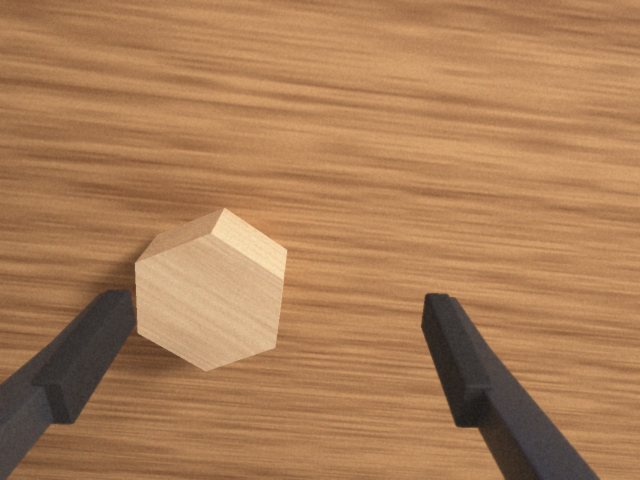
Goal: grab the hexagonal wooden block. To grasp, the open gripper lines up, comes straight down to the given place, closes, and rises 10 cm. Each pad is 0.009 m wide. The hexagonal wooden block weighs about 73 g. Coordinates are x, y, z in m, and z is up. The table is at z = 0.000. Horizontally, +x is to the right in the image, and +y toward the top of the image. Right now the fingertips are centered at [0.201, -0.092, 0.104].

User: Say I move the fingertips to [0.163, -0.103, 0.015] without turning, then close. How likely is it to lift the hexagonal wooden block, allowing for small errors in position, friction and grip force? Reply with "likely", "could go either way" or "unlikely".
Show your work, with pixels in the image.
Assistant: Open fingertips: [128, 222] and [300, 224]
Their height above the table: 0.015 m
Way in: clear.
The fingers overlap it by 0.017 m from their tips.
They meet a corner or a slope.
That's too steep for friction to hold.
Answer: unlikely

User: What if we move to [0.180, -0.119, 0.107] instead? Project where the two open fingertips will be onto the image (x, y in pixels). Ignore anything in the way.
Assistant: [76, 387] and [346, 390]

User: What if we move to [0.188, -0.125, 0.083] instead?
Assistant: [135, 352] and [363, 355]

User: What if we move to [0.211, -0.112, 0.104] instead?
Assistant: [179, 365] and [449, 367]

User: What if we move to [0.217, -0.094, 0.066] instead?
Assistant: [219, 253] and [443, 256]

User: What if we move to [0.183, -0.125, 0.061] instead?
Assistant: [143, 317] and [346, 319]

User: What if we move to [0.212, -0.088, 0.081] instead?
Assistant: [192, 255] and [441, 259]

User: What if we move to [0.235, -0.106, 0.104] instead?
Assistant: [259, 348] and [533, 351]

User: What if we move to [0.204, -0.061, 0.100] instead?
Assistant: [133, 195] and [443, 200]
